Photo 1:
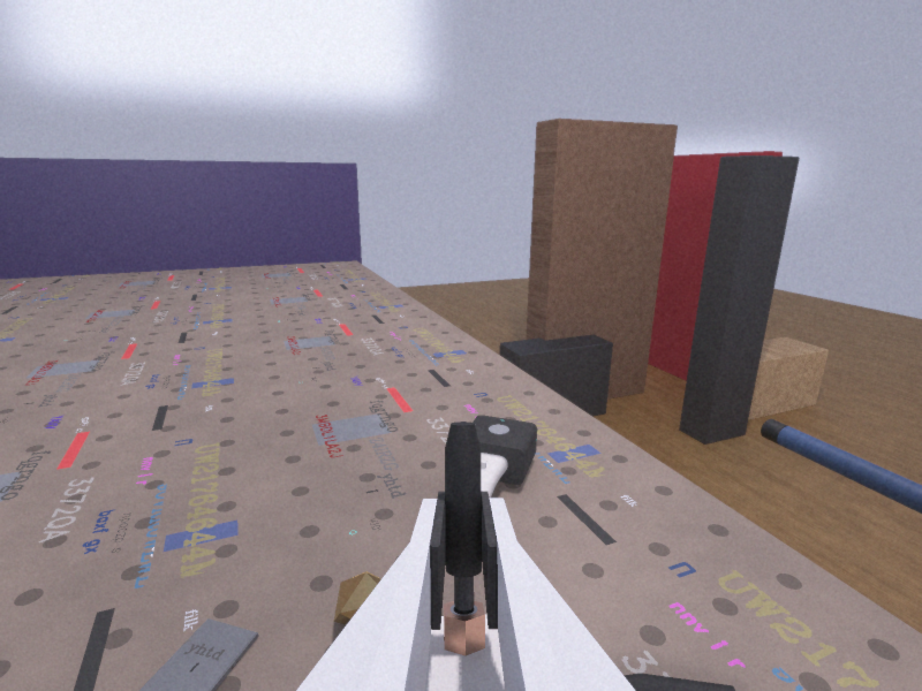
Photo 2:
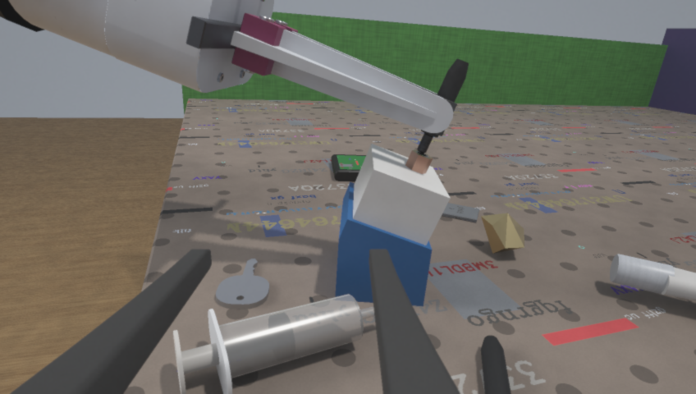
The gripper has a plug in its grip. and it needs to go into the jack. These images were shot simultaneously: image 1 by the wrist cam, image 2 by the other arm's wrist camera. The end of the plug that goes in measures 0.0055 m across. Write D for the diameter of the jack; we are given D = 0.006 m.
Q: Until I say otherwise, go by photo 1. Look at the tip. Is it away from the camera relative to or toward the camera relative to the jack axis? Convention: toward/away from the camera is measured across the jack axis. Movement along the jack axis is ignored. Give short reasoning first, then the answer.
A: Photo 1: tip at (464, 608), jack at (463, 609)
Photo 2: tip at (420, 151), jack at (422, 154)
Let g be the gap along the axis, d the offset away from photo 1's camera, and s the offset to the right in photo 1
s ≈ 0.1 mm
In photo 1 it looks 0.2 mm out along the axis: 0.89 g + 0.46 d = 0.2
In photo 2 it looks -1.3 mm across the axis (right is positive): 0.98 d + 0.18 s = -1.3
Solving: g = 0.9 mm, d = -1.3 mm
So: Toward
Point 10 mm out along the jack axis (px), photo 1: (463, 573)
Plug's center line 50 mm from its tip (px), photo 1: (462, 429)
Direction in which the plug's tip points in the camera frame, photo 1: [0.01, 1.00, 0.02]
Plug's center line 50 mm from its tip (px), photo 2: (461, 64)
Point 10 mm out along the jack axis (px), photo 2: (430, 137)
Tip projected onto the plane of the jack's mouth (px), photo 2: (420, 153)
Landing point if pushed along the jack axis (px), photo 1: (464, 611)
